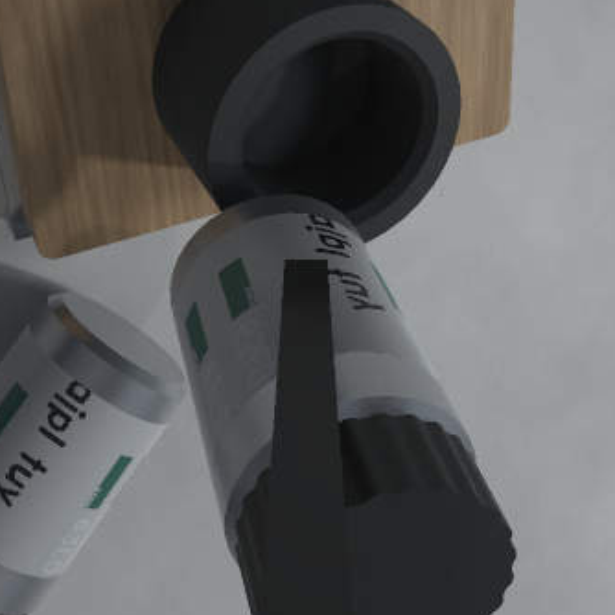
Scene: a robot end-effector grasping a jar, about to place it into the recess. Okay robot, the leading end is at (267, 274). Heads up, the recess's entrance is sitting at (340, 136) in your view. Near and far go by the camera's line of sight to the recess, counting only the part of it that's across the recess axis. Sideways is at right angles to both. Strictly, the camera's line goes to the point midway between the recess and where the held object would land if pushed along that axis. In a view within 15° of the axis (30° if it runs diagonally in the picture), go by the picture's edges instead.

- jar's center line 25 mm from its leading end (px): (304, 372)
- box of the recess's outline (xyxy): [246, 42, 427, 224]
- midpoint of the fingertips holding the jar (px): (306, 371)
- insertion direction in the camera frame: [-0.41, -0.38, 0.83]
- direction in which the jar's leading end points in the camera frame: [-0.25, -0.40, 0.88]
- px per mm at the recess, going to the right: 5.8
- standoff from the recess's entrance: 6 mm
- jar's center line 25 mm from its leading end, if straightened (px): (330, 365)
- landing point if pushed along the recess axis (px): (254, 256)
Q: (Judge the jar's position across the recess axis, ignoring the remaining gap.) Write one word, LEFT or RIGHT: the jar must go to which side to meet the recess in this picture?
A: RIGHT
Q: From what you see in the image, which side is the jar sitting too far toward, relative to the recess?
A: The left
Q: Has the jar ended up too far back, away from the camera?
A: Yes
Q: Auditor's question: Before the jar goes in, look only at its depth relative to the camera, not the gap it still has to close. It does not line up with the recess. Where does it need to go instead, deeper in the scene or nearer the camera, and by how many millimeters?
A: Nearer the camera, 8 mm
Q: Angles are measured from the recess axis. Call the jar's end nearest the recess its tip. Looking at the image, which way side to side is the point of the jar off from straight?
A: Right
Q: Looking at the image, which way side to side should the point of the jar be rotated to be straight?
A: Left
